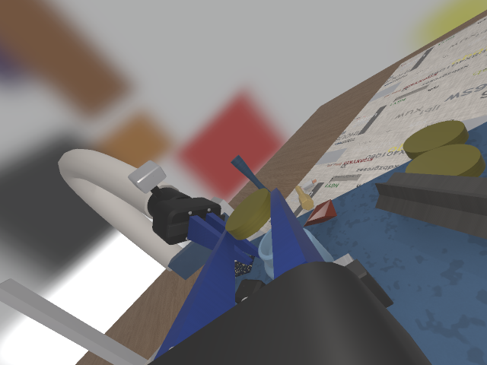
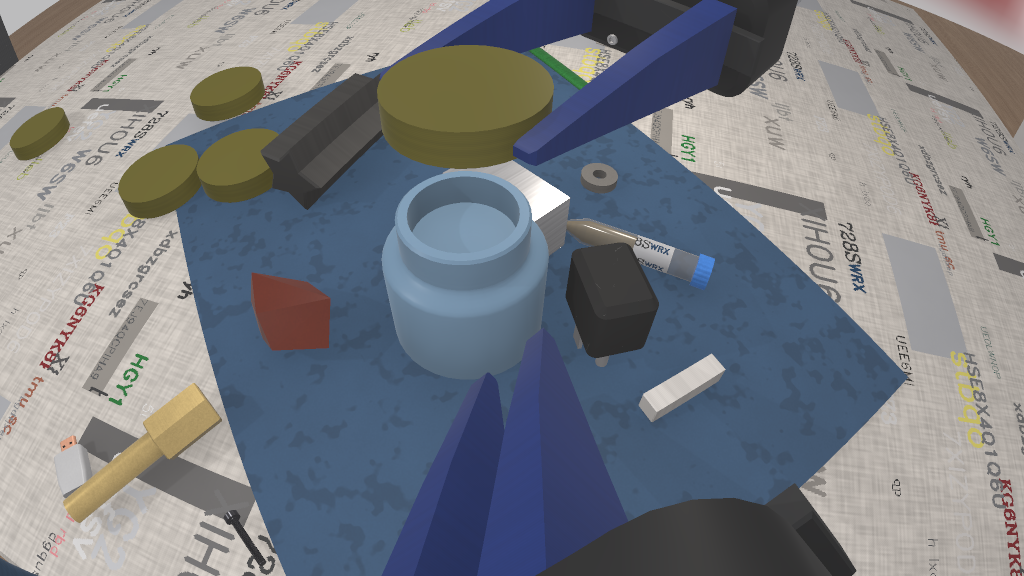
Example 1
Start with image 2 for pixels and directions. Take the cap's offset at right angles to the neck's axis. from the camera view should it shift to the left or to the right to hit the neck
to the left

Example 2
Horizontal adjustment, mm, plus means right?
-2.0 mm

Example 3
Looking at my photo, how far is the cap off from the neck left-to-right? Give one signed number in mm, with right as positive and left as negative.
+2.0 mm

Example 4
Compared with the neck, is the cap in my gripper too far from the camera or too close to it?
It's too far from the camera.
